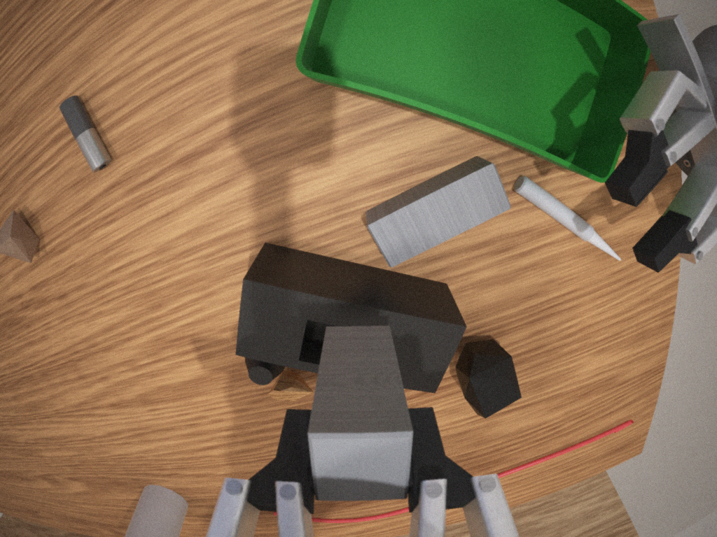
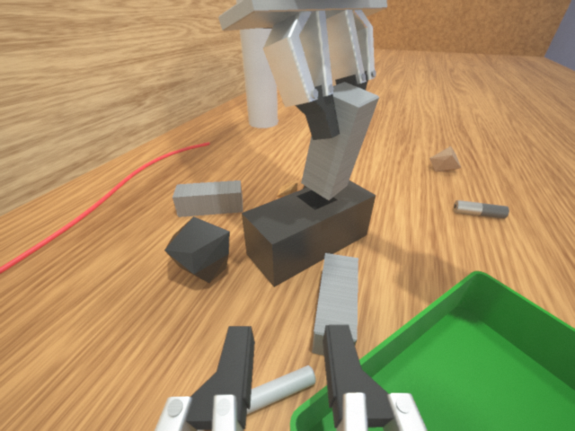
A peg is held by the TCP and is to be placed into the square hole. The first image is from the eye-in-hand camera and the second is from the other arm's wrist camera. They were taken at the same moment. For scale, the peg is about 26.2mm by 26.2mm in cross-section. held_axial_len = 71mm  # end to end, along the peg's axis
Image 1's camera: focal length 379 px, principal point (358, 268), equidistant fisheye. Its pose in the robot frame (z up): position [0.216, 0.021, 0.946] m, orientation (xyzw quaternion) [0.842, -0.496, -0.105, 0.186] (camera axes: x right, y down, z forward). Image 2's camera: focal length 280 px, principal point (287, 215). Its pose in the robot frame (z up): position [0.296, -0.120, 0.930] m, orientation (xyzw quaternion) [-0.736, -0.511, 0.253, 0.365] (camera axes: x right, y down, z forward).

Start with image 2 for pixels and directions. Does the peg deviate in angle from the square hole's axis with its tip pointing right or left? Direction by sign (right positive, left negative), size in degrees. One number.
-8.8

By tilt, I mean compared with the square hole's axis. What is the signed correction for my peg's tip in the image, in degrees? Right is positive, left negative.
8.8°

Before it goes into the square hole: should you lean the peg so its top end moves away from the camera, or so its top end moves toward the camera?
away

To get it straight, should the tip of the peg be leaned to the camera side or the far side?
Lean it 5.9° to the camera side.

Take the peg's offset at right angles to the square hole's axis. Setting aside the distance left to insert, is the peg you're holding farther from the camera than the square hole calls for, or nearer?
Nearer

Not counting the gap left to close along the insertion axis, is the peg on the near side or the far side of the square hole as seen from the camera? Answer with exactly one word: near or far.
near

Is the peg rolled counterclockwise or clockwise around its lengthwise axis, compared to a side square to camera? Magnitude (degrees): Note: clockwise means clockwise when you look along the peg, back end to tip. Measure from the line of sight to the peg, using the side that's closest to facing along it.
clockwise, 25.0 degrees

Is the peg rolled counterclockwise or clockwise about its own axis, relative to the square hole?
counterclockwise

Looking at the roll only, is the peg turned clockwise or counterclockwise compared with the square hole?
counterclockwise
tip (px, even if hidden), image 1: (358, 353)
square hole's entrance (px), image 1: (328, 346)
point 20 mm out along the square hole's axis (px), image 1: (325, 371)
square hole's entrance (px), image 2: (316, 198)
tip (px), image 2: (324, 185)
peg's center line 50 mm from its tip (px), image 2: (341, 125)
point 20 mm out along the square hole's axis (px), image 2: (318, 178)
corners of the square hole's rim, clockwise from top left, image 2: (296, 196), (318, 187), (337, 199), (315, 210)
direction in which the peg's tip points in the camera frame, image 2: [-0.14, 0.71, 0.69]
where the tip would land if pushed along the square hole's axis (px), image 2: (321, 212)
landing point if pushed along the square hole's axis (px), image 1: (357, 320)
